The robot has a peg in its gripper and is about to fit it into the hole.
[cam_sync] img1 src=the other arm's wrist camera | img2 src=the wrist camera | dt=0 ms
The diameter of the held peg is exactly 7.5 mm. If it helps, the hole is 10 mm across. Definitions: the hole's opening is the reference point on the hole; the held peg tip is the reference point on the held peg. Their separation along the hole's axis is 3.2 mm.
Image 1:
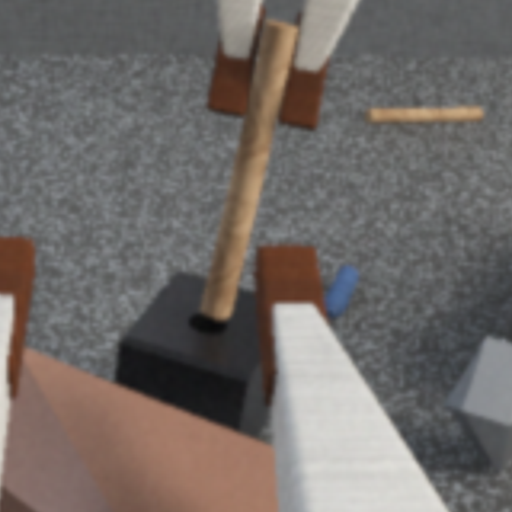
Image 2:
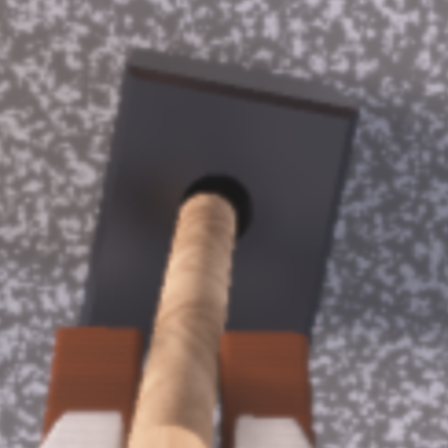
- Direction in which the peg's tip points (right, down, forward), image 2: [0.06, -0.31, 0.95]
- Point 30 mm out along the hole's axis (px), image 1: (225, 215)
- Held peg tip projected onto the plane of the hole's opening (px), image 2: (207, 216)
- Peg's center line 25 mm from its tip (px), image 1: (237, 218)
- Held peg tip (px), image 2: (207, 220)
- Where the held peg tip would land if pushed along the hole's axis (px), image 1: (213, 322)
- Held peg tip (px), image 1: (215, 311)
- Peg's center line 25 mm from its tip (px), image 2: (197, 283)
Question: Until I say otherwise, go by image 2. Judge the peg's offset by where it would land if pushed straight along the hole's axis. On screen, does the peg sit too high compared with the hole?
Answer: No
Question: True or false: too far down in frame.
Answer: True
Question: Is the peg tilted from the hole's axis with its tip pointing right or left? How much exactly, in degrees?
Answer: 3.3 degrees right
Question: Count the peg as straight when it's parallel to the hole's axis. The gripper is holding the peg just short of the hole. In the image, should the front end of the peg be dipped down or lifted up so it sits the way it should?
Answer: down
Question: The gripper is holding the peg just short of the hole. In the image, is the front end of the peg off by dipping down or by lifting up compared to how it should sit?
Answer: up
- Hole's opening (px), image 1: (208, 323)
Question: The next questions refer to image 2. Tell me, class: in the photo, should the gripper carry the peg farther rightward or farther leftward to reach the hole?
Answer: It should carry it farther rightward.
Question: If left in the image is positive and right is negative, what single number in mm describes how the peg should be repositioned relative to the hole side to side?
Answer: -1 mm
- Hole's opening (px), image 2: (216, 209)
